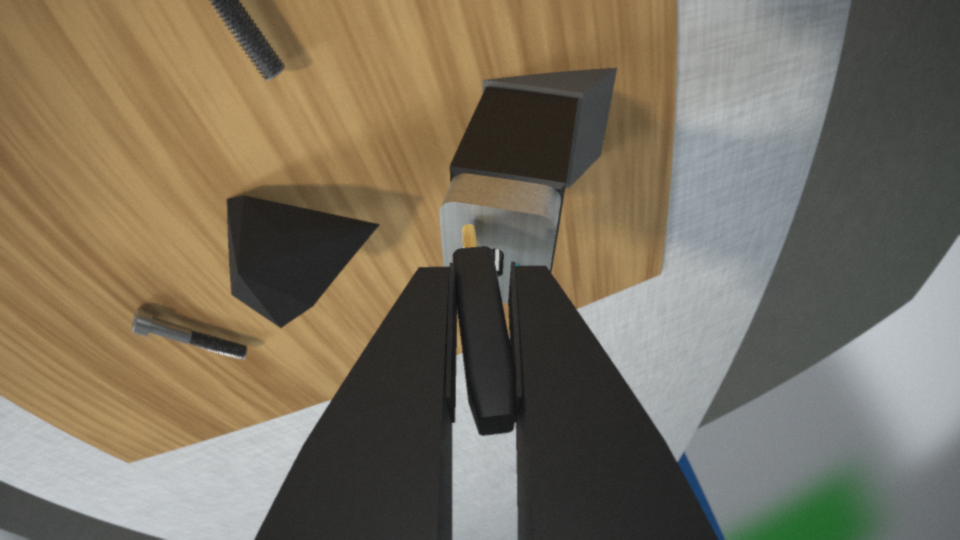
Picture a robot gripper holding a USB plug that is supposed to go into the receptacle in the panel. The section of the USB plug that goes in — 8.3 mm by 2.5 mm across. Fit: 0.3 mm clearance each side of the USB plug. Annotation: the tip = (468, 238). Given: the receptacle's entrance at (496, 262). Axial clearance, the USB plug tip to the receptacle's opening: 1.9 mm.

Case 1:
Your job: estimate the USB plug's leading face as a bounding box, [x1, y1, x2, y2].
[462, 223, 475, 252]
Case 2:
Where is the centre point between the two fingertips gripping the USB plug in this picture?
(482, 282)
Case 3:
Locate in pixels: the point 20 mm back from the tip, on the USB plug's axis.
(481, 321)
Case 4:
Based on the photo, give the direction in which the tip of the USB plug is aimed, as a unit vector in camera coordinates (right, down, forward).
[-0.12, -0.75, 0.65]
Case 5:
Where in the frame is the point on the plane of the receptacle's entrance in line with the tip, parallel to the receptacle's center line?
(470, 231)
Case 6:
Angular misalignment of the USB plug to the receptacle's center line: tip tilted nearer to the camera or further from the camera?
further
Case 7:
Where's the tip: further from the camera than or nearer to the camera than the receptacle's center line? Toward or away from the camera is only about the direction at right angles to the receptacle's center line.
nearer
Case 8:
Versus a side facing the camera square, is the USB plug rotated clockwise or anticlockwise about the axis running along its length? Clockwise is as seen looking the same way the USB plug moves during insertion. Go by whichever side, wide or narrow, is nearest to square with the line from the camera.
clockwise
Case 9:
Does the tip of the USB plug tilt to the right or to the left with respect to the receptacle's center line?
left
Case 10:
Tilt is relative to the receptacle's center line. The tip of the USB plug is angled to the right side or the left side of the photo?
It is angled to the left side.
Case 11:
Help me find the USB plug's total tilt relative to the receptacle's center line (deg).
19.6
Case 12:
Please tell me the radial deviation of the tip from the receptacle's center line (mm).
10
